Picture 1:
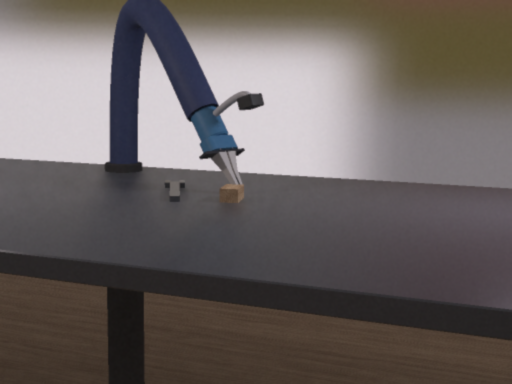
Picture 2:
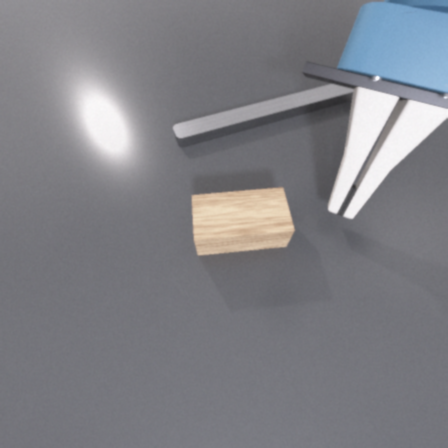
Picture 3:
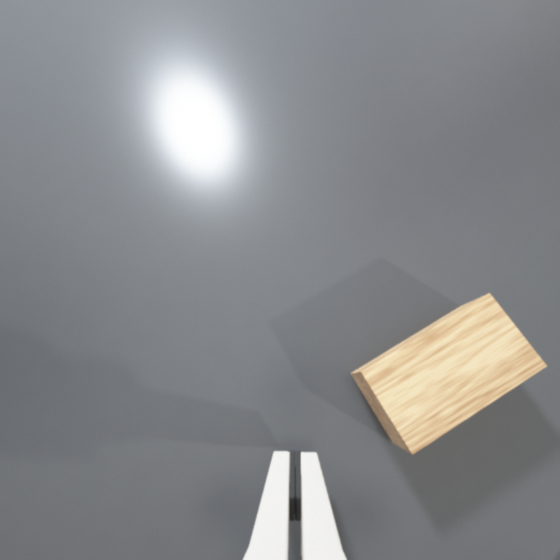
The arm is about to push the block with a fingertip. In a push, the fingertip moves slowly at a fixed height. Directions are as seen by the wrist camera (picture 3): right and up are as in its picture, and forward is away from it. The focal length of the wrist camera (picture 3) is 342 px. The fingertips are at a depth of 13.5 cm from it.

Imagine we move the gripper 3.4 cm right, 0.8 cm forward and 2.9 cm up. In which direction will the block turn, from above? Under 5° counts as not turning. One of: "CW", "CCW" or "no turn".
CW

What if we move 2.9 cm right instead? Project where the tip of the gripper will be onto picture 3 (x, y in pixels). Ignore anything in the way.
[367, 461]

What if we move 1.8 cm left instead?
[249, 461]

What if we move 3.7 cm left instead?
[201, 461]

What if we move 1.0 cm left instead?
[270, 461]
